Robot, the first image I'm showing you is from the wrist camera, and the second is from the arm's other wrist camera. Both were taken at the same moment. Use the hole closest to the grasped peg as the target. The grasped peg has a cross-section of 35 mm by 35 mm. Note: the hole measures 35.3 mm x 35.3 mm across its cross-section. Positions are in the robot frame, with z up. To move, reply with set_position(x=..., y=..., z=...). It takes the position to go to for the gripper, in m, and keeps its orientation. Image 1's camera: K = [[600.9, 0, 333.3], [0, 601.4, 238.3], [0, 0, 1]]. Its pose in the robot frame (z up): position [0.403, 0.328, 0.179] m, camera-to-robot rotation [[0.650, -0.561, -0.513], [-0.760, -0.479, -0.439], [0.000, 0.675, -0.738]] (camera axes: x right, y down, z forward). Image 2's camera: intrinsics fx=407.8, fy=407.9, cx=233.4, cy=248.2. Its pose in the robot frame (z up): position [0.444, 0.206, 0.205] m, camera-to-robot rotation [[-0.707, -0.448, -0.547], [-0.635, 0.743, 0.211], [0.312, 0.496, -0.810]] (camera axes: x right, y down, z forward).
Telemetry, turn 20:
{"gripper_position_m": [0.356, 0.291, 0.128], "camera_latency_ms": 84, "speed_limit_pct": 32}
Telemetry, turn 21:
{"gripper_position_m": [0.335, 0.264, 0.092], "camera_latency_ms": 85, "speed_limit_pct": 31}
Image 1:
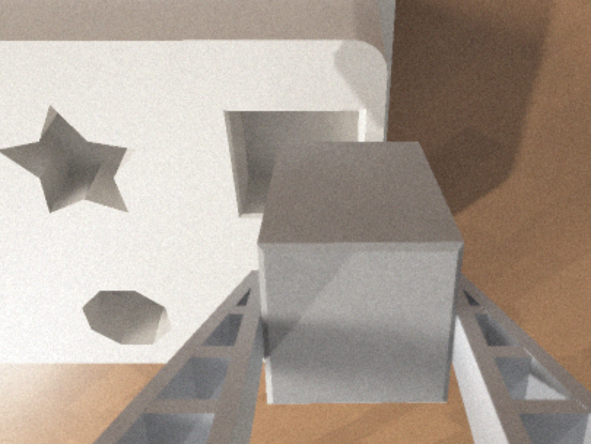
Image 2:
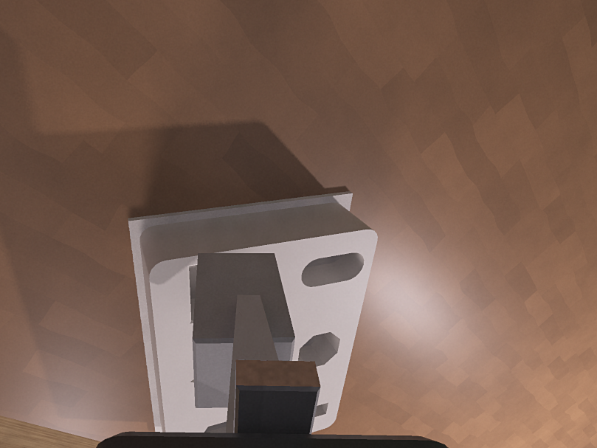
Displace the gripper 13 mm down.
set_position(x=0.335, y=0.264, z=0.079)
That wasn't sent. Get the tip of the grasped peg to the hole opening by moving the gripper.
set_position(x=0.327, y=0.276, z=0.078)
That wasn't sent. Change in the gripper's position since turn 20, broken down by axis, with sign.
[-0.021, -0.027, -0.036]
